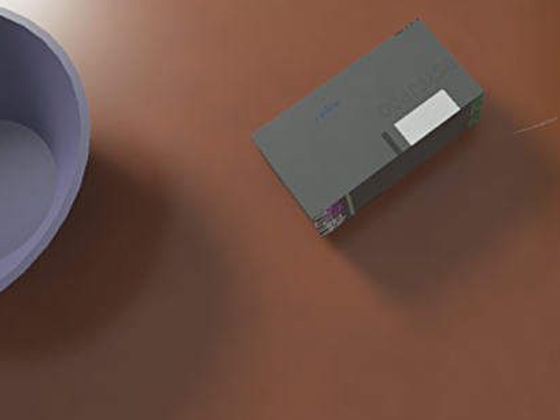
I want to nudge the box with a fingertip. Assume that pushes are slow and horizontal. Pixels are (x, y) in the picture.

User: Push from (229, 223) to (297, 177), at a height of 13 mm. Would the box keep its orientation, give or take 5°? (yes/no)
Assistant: yes
